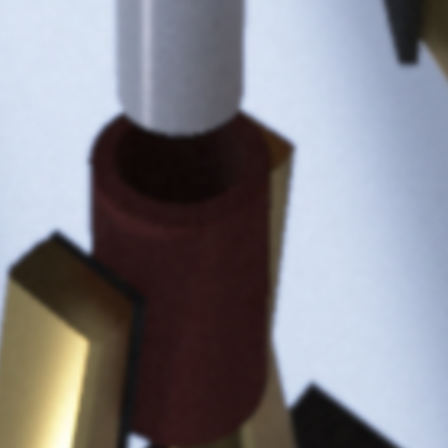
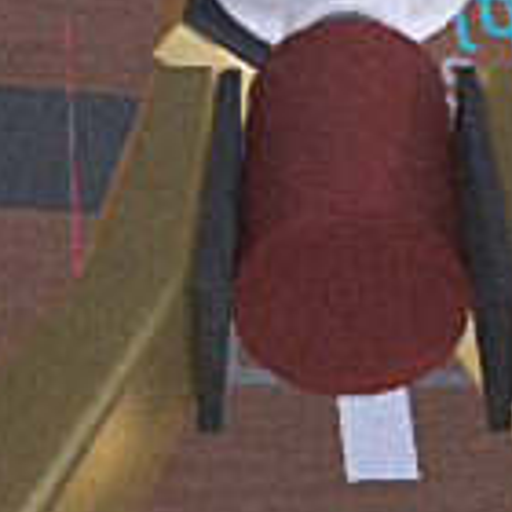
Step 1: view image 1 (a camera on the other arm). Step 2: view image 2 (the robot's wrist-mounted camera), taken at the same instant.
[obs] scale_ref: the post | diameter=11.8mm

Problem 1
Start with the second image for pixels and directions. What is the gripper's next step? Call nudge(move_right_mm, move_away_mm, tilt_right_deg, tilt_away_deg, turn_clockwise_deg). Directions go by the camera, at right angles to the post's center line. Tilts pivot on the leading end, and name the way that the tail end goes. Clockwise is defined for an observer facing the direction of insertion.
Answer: nudge(0.0, 0.0, 0, 0, 0)
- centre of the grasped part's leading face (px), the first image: x=180, y=155
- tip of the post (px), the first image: x=180, y=91
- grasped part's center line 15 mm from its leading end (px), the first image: x=180, y=287
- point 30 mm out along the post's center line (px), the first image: x=179, y=355
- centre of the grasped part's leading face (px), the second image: x=347, y=103
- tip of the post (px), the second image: x=346, y=57
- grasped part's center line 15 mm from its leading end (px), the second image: x=349, y=217
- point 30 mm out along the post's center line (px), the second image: x=351, y=289
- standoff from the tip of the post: 7.0 mm
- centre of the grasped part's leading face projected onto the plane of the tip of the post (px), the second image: x=346, y=57
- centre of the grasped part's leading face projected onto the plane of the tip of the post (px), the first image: x=180, y=91
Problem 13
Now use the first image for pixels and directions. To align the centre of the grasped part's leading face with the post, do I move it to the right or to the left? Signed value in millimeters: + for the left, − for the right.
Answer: 0.0
